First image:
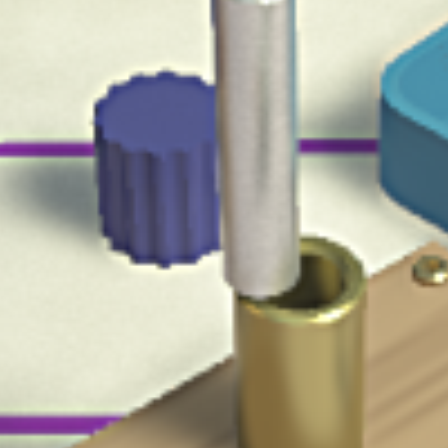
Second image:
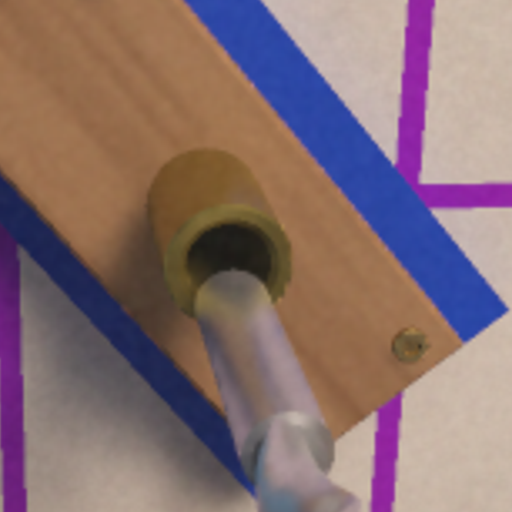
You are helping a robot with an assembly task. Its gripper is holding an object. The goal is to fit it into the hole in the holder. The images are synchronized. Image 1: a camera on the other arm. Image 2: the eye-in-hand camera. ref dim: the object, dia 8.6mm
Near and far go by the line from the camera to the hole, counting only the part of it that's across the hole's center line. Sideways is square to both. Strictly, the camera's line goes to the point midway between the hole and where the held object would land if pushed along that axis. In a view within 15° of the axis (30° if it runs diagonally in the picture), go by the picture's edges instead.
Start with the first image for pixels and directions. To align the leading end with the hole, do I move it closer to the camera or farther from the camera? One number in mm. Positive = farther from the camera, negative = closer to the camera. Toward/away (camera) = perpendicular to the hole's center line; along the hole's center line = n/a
0.3
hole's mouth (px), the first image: (299, 275)
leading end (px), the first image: (260, 277)
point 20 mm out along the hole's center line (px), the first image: (298, 132)
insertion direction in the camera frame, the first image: [-0.01, 0.72, 0.70]
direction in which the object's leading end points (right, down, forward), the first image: [-0.01, 0.71, 0.70]
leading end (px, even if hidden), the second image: (230, 302)
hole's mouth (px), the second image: (228, 267)
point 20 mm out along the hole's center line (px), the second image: (254, 331)
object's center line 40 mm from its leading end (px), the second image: (289, 457)
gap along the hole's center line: 0.2 mm
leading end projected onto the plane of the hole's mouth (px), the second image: (230, 302)
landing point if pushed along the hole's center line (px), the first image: (260, 278)
